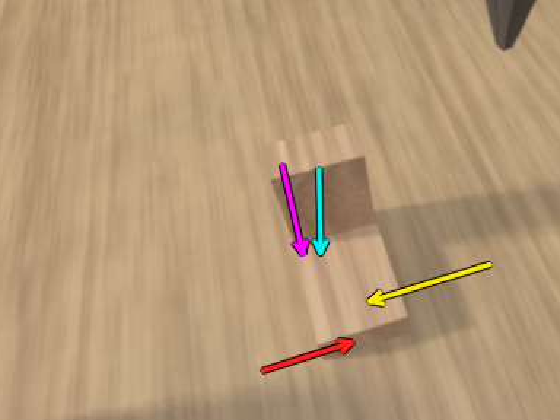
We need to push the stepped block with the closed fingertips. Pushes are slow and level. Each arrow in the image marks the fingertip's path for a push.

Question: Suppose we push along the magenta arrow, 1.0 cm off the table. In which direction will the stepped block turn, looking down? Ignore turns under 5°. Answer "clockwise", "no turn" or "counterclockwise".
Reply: counterclockwise
